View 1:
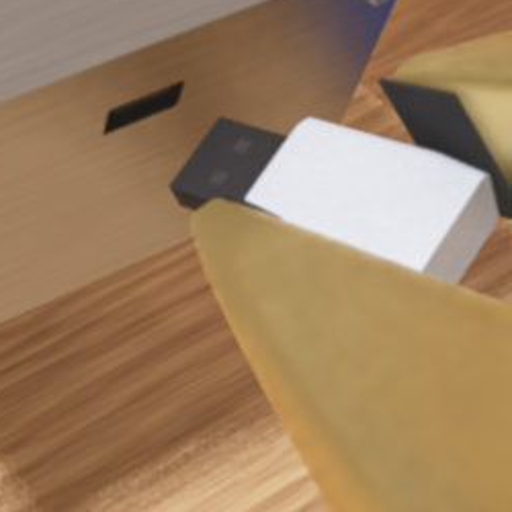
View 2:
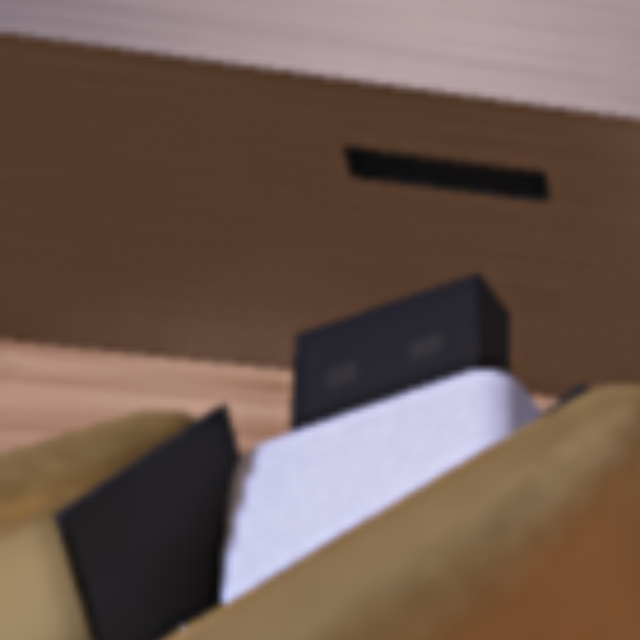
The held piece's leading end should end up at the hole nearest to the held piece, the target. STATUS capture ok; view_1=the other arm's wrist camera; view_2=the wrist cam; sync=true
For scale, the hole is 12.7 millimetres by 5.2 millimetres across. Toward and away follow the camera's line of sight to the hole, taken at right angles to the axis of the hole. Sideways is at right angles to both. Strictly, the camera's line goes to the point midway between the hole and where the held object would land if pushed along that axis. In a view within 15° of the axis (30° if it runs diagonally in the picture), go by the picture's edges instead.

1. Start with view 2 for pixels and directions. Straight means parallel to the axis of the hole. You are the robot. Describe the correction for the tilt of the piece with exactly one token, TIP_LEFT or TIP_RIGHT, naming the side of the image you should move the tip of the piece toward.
TIP_RIGHT
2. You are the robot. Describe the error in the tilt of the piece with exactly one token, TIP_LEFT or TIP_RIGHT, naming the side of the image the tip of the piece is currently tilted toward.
TIP_LEFT
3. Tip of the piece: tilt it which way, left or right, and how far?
8.5° to the right
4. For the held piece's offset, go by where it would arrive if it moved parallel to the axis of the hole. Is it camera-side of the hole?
Yes.
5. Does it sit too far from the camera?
No.
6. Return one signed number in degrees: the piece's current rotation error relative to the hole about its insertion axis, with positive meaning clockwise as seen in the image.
-23.7
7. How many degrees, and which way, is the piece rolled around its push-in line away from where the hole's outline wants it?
23.7° counterclockwise.
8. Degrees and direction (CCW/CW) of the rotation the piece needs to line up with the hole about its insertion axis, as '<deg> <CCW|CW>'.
23.7 CW
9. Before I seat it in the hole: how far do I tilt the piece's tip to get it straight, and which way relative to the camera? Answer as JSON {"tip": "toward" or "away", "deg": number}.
{"tip": "toward", "deg": 25.2}
